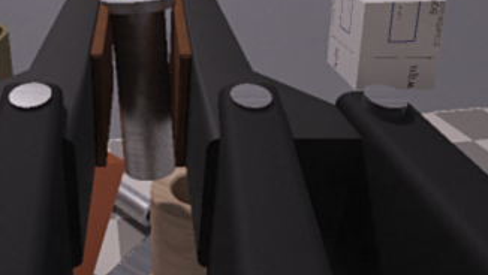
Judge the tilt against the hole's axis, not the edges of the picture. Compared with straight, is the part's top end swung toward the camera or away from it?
The top end is swung away from the camera.
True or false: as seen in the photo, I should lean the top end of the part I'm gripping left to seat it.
False
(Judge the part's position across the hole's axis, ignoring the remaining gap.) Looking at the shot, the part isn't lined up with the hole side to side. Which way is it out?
Left
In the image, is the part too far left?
Yes
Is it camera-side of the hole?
Yes.
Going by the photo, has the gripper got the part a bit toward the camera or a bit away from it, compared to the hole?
A bit toward the camera, 6.6 mm.
